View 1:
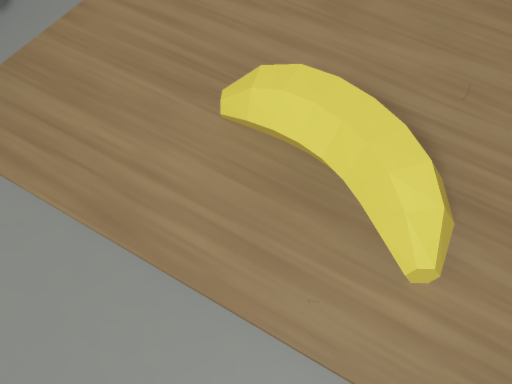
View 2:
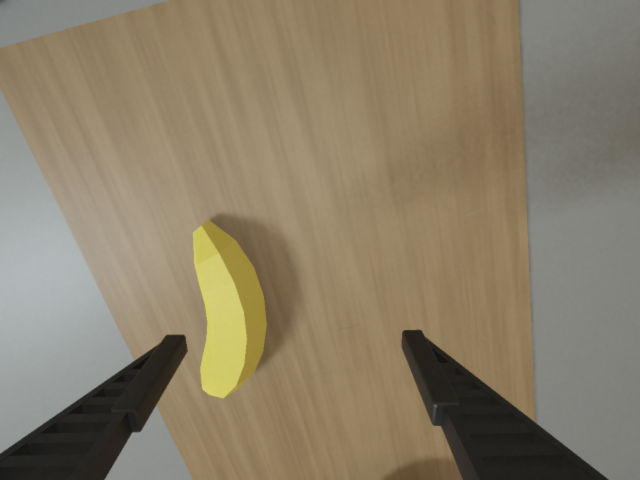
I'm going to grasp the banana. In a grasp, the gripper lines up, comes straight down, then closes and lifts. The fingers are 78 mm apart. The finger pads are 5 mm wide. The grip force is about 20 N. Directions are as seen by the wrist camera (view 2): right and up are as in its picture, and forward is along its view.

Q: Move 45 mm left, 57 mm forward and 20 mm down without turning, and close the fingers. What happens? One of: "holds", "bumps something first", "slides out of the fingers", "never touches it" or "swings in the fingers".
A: never touches it

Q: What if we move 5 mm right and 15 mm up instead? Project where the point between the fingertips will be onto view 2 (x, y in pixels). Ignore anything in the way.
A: (308, 299)

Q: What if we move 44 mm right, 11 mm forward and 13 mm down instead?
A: (406, 363)
